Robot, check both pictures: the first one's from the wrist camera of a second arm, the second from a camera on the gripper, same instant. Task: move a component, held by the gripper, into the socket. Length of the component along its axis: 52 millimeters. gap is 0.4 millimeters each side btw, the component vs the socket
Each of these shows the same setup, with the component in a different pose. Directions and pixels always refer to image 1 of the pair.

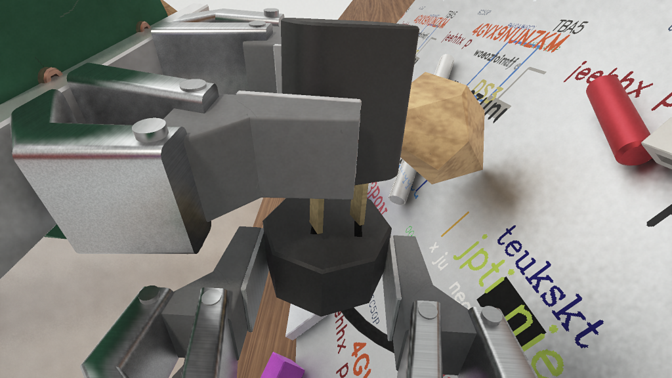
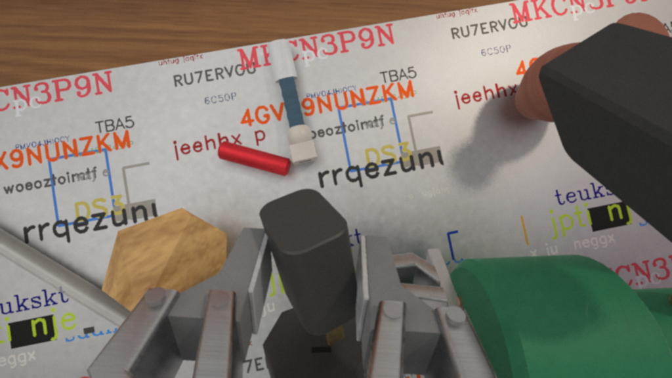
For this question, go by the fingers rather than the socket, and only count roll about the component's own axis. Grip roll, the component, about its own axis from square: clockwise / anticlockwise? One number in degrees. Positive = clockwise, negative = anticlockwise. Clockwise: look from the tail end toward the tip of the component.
-29.3
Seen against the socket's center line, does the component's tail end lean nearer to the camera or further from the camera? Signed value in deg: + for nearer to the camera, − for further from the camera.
-7.1
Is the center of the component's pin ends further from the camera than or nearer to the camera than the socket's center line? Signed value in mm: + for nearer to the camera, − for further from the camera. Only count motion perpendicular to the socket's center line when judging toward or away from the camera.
2.8
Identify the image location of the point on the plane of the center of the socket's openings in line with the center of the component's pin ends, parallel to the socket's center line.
[336, 233]

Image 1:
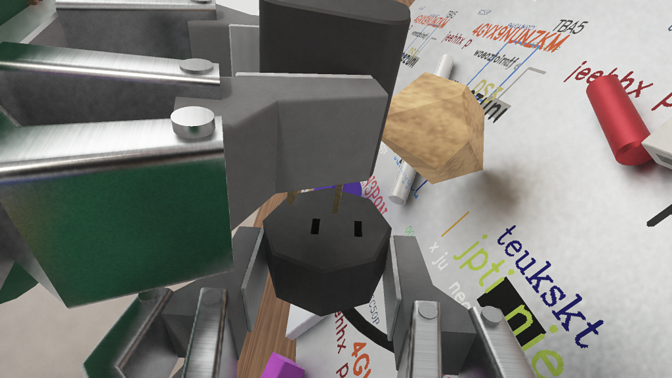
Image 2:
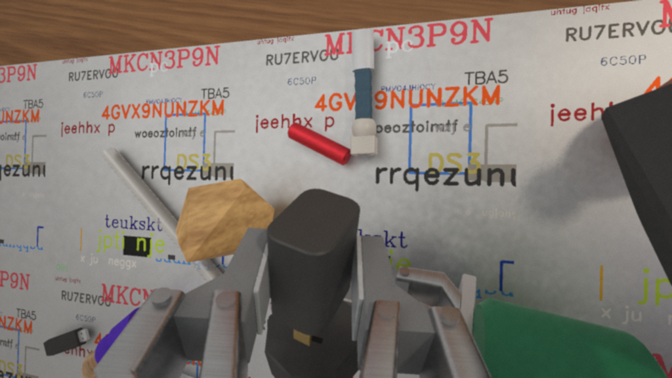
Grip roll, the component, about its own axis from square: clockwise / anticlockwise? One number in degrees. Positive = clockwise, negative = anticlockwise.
24.3
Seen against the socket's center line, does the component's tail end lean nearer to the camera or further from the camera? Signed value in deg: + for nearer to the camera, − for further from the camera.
4.7
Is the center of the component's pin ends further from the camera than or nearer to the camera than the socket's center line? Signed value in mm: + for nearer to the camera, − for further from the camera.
-0.5
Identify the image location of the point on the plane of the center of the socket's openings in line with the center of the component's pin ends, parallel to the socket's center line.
[314, 225]
